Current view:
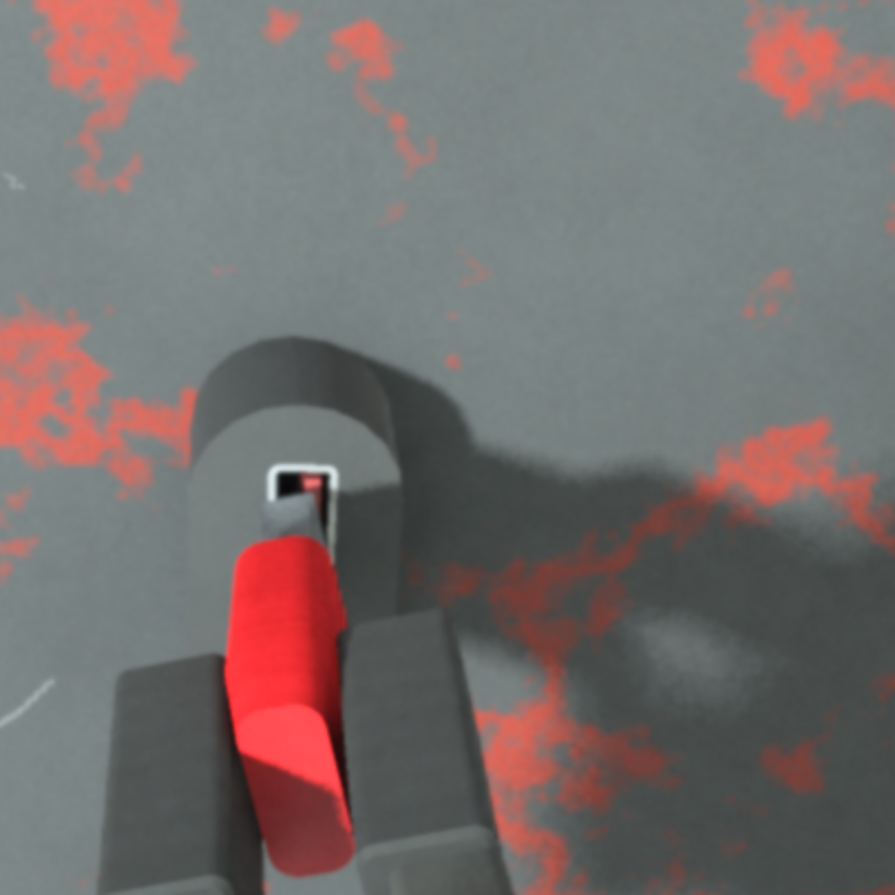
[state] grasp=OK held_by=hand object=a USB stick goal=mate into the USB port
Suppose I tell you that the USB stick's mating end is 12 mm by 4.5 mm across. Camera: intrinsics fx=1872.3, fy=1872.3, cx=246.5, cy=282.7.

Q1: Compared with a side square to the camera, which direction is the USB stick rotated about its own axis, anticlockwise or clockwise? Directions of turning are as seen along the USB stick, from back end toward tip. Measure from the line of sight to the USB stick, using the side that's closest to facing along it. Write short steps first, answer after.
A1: Across its tip, its midline runs from (276, 563) to (327, 553)
Square to the camera, that would run from (275, 557) to (328, 559)
So it's rolled about 14° anticlockwise
Answer: anticlockwise

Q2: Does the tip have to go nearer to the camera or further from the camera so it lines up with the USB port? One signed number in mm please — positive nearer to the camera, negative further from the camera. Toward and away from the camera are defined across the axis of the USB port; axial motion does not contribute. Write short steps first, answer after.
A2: Tip at (302, 558), USB port at (300, 532)
Gap along the axis ≈ 2.5 mm
Pushed straight in, it lands at (300, 542)
Its miss has a component of 10.3 px further from the camera
Scale that way ≈ 9.91 px/mm
Offset = 10.3 / 9.91 = 1.0 mm
Answer: +1.0

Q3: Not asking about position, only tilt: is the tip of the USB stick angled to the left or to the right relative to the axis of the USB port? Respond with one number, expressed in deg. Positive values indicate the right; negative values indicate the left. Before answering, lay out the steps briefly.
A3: Tip at (302, 558)
30 mm back along its center line: (297, 762)
If it were straight, that would be at (317, 790)
The difference has a component of 18.4 px to the left
At about 14.22 px/mm, that's 18.4 / 14.22 = 1.3 mm
Its back end leans asin(1.3 / 30) = 2° that way, so its tip points to the right
Answer: +2

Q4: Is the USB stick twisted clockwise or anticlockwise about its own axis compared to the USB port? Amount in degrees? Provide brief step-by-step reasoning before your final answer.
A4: Across its tip, its midline runs from (276, 563) to (327, 553)
Matched to the USB port, that would run from (275, 557) to (328, 559)
So it's rolled about 14° anticlockwise
Answer: anticlockwise, 14 degrees

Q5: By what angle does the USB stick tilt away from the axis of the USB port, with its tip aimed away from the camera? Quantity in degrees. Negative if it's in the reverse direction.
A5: +5

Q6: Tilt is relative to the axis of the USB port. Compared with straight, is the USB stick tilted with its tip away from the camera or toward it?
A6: It's tilted with its tip away from the camera.

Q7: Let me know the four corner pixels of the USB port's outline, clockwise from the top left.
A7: (275, 470), (331, 471), (325, 592), (271, 592)

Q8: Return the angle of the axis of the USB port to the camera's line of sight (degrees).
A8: 32 degrees

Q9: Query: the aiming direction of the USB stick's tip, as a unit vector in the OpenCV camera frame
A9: [0.04, -0.34, 0.94]

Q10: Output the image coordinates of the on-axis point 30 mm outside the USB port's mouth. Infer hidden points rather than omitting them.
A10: (316, 756)
